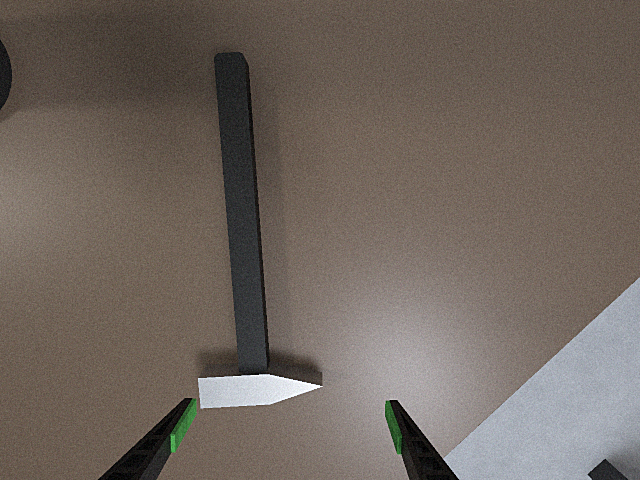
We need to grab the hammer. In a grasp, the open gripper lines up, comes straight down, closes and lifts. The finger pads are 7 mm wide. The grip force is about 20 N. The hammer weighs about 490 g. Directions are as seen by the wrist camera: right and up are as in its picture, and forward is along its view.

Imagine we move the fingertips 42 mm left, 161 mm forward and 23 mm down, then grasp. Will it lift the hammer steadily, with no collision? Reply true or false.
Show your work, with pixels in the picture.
Open fingertips: (207, 352) and (304, 353)
Their height above the table: 9 mm
Way in: clear.
The fingers overlap it by 10 mm from their tips.
Width at the pads: 23 mm
Once gripped, the pads press on it head-on.
Weight: about 490 g
Center of mass: (250, 360), 5 mm horizontally from the middle of where it's gripped
The pads can hold that.
Answer: true
